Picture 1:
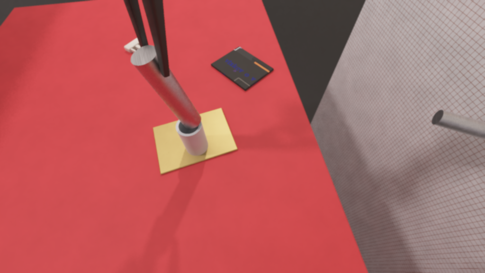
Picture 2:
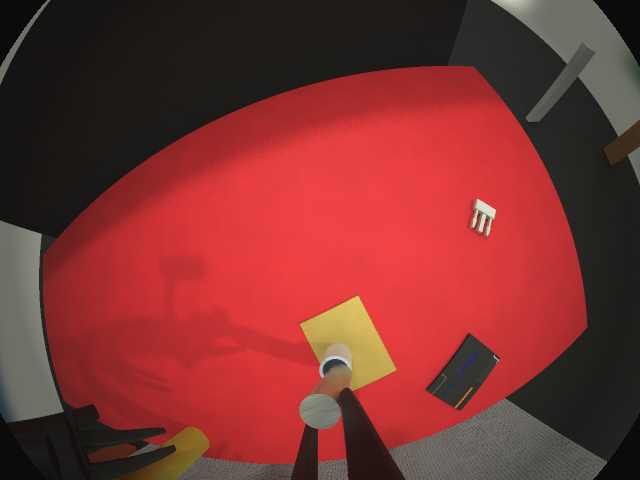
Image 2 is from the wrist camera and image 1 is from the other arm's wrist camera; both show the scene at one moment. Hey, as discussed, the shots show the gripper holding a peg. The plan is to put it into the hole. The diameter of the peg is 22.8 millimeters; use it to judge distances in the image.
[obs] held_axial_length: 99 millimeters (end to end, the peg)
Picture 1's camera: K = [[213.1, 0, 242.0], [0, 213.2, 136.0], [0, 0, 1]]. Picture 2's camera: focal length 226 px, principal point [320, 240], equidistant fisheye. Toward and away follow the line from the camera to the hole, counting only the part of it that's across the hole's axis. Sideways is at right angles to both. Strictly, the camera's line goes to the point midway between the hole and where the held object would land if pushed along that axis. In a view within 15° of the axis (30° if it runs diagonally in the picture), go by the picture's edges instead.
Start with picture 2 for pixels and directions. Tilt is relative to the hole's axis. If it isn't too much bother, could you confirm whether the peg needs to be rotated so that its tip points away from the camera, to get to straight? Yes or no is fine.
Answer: No
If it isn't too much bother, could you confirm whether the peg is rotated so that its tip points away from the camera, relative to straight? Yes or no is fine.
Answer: Yes
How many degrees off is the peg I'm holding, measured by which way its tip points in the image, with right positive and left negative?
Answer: 5°
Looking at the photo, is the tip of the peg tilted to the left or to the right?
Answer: To the right.
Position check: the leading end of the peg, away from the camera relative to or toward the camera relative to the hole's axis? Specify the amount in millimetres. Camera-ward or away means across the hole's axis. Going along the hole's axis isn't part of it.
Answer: away, 3.1 mm
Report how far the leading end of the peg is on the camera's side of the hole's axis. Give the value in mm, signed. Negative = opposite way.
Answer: -3.1
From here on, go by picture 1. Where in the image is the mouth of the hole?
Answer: [188, 125]
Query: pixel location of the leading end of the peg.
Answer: [192, 120]
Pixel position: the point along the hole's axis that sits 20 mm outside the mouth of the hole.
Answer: [184, 115]
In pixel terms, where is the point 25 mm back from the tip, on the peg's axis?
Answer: [183, 108]
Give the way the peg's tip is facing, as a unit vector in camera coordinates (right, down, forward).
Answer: [0.19, 0.47, 0.87]
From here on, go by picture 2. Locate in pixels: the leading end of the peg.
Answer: [340, 375]
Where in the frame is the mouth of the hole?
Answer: [335, 370]
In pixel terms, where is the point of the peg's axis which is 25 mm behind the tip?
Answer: [337, 381]
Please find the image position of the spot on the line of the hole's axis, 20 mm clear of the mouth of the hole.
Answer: [334, 378]
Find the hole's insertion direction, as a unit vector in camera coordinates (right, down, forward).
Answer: [0.12, 0.20, 0.97]
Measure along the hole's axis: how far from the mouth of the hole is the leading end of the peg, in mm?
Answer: 3.1 mm
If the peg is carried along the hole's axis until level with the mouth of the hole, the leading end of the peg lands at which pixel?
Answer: [340, 374]
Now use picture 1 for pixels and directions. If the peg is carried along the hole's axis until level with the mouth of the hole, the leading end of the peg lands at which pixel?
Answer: [192, 122]
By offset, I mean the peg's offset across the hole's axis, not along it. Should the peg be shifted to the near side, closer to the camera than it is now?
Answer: Yes
